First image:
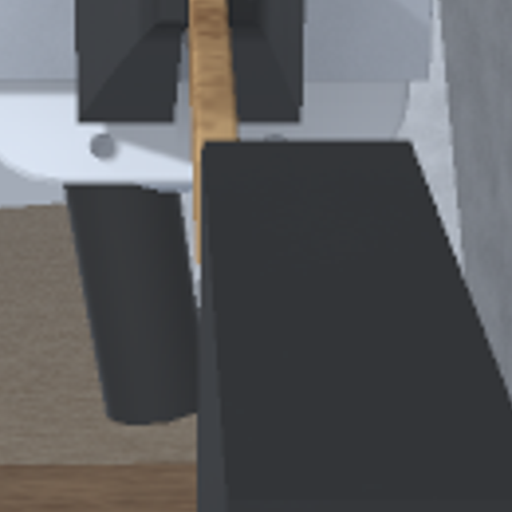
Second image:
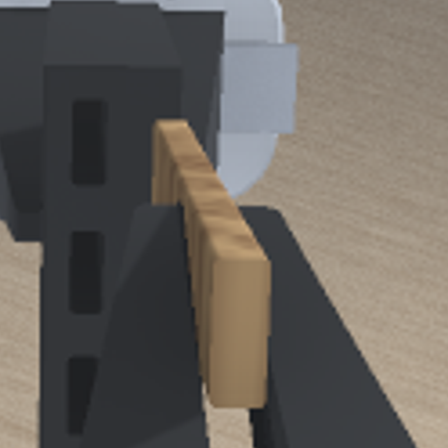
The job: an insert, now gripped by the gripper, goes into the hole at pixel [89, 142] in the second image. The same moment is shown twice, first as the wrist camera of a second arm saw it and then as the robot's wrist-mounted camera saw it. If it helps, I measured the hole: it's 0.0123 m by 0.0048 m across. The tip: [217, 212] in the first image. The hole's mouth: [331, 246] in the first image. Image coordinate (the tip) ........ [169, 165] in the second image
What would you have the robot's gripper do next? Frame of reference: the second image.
Swing the insert's tail end 5 degrees toward the bottom of the picture, pivoting on its tip. Move the insert 10.4 mm to the left and 0.7 mm toward the top of the picture. Then guide it straight in.
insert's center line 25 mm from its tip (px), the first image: [211, 110]
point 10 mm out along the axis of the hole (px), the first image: [322, 207]
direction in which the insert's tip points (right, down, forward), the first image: [0.00, 0.62, -0.79]
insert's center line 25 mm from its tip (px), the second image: [183, 198]
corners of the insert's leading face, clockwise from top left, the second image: [154, 120], [187, 120], [184, 210], [151, 209]
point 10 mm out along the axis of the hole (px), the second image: [90, 160]
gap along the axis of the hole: 10.0 mm
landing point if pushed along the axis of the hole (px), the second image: [165, 147]
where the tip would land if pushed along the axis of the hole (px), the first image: [221, 251]
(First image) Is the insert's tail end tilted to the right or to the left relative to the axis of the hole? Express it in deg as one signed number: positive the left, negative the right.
-1
